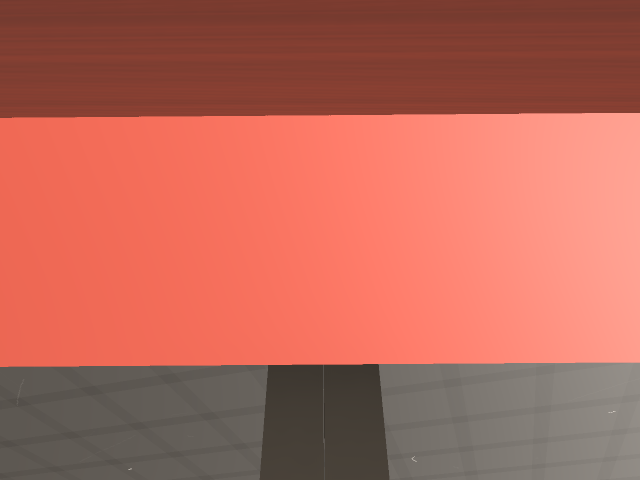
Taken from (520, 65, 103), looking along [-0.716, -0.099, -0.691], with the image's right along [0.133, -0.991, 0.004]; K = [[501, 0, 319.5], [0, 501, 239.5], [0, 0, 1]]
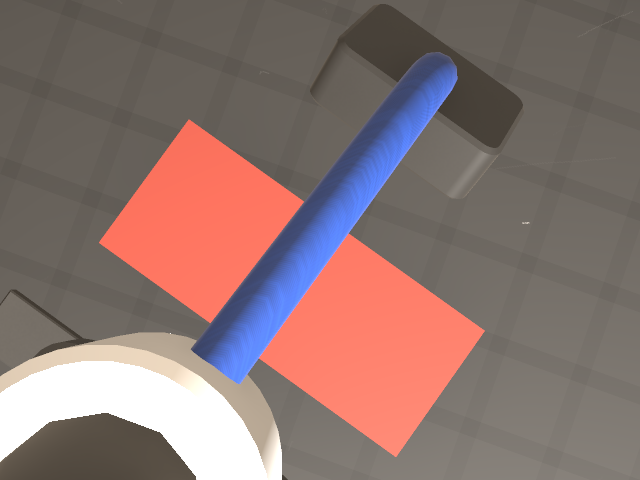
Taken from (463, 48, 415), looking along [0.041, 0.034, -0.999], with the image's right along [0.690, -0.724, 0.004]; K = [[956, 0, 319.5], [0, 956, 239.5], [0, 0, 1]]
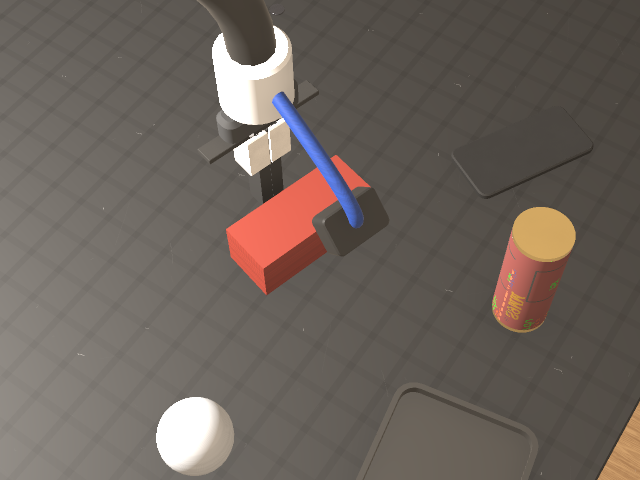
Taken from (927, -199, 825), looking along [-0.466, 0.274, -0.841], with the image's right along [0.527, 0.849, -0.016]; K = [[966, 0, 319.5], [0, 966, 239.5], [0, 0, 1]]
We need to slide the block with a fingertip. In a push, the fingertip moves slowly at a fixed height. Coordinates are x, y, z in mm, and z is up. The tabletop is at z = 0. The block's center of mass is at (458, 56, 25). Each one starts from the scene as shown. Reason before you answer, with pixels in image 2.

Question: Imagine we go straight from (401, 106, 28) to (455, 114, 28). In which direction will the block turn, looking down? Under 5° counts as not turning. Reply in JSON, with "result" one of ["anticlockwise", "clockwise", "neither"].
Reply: Center of mass: (293, 287)
Path: (104, 304) to (184, 193)
Looking along the push, its line passes 58 mm left of the center of mass.
Pushing on the left turns it clockwise.
Answer: {"result": "clockwise"}

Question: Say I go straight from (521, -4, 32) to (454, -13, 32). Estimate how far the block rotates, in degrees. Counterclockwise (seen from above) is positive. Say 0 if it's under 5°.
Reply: Center of mass: (293, 287)
Path: (507, 276) to (410, 413)
Looking along the push, its line passes 67 mm left of the center of mass.
Pushing on the left turns it clockwise.
Answer: -32

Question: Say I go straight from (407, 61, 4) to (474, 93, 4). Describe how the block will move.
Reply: Center of mass: (293, 287)
Path: (202, 364) to (258, 200)
Looking along the push, its line passes 27 mm left of the center of mass.
Pushing on the left turns it clockwise.
Answer: It slides, and turns clockwise by about 30° (seen from above).

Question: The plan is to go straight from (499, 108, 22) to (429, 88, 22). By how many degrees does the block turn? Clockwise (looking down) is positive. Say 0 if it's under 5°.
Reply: Center of mass: (293, 287)
Path: (269, 129) to (188, 284)
Looking along the push, its line passes 39 mm right of the center of mass.
Pushing on the right turns it counterclockwise.
Answer: -43
